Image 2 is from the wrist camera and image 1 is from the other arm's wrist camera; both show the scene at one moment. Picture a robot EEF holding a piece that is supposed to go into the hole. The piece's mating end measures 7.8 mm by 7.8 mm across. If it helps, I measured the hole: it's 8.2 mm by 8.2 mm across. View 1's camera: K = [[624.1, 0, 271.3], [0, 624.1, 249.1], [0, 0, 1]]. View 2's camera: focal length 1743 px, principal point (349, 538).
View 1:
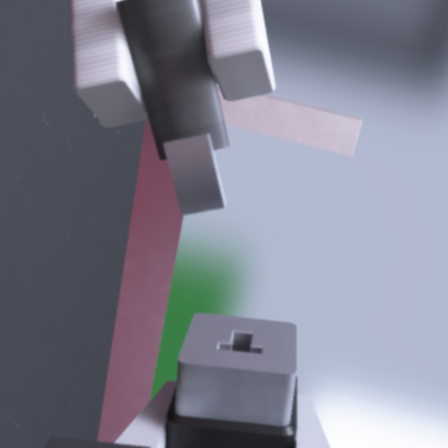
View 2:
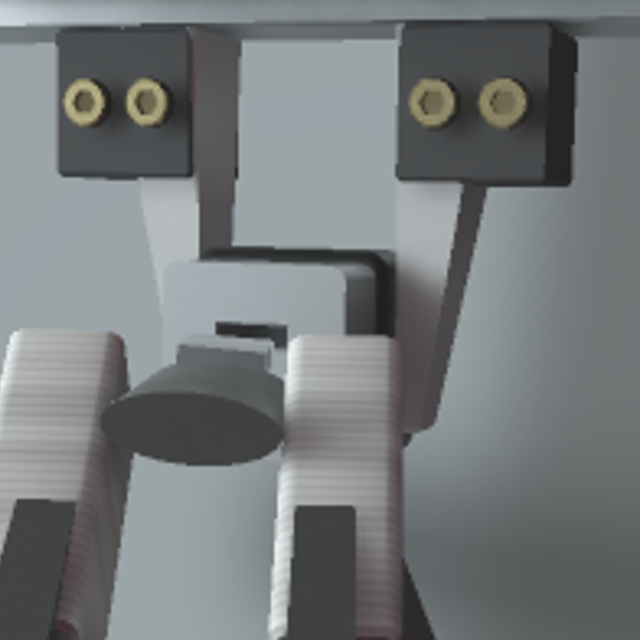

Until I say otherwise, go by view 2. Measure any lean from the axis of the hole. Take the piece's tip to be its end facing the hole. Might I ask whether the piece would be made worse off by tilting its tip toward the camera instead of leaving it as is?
No
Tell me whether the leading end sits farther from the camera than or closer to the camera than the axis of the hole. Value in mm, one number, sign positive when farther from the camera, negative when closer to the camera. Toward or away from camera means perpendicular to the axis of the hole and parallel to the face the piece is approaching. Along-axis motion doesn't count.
-8.2
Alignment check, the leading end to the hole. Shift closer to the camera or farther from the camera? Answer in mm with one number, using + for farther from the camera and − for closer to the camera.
+8.2
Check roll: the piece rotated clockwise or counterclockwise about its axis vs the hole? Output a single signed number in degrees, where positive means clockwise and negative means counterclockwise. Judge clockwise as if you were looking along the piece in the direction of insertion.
+4.3
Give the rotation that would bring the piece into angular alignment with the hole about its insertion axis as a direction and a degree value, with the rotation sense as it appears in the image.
anticlockwise 4.3 deg
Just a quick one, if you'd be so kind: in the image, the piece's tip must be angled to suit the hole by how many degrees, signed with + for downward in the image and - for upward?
+4.9°
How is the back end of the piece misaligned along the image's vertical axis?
Tilted down
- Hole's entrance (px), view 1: (241, 341)
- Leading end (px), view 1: (207, 206)
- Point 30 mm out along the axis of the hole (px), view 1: (255, 190)
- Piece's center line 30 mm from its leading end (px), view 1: (165, 34)
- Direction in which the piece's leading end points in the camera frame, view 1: [0.21, 0.94, 0.29]
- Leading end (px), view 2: (230, 377)
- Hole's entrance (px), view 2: (251, 362)
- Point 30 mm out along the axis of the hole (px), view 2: (135, 383)
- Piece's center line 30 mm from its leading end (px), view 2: (199, 418)
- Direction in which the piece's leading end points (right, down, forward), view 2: [0.01, -0.20, 0.98]
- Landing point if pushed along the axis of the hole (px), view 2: (321, 359)
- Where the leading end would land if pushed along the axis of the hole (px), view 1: (198, 338)
